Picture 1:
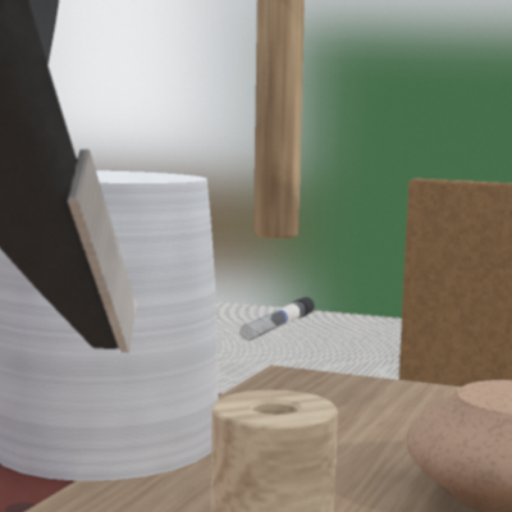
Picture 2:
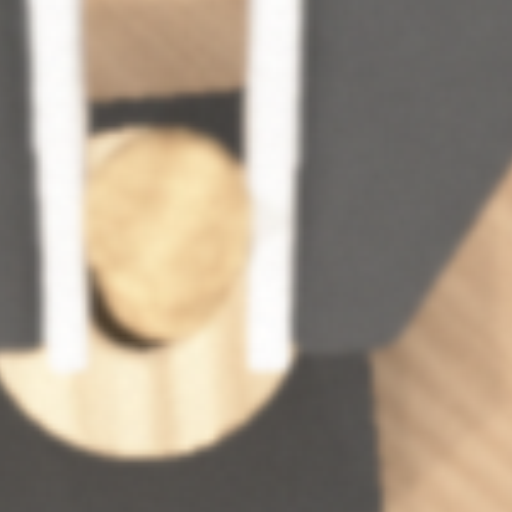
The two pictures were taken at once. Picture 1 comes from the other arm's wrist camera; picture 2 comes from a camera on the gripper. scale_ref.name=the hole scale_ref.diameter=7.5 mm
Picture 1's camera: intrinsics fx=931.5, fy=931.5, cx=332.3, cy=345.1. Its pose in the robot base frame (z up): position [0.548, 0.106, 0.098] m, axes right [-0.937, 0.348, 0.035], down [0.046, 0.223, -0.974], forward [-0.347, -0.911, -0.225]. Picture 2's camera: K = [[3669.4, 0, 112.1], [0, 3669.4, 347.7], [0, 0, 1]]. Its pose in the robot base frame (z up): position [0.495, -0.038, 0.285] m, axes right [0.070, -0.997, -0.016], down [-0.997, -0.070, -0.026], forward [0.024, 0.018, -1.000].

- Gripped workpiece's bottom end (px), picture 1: (275, 236)
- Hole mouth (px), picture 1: (275, 406)
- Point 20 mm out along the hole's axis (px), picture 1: (277, 286)
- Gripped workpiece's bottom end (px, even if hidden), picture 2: (168, 275)
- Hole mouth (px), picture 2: (141, 292)
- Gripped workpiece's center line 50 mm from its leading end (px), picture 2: (167, 220)
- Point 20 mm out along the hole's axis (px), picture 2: (138, 278)
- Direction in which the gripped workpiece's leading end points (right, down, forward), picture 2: [0.02, 0.03, 1.00]
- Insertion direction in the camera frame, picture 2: [0.02, 0.03, 1.00]
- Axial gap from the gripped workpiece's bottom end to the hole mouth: 27.9 mm
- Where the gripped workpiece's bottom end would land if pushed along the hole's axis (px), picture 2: (168, 295)
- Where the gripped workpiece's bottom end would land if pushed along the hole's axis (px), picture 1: (272, 403)
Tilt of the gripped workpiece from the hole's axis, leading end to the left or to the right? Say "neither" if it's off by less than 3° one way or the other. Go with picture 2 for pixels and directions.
neither
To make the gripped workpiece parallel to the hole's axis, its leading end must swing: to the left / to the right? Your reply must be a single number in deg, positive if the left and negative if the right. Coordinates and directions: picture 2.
0
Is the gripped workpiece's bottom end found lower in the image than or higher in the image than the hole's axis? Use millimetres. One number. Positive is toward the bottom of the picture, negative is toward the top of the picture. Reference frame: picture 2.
0.2
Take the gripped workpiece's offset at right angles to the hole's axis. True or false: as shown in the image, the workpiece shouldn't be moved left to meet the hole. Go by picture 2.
False
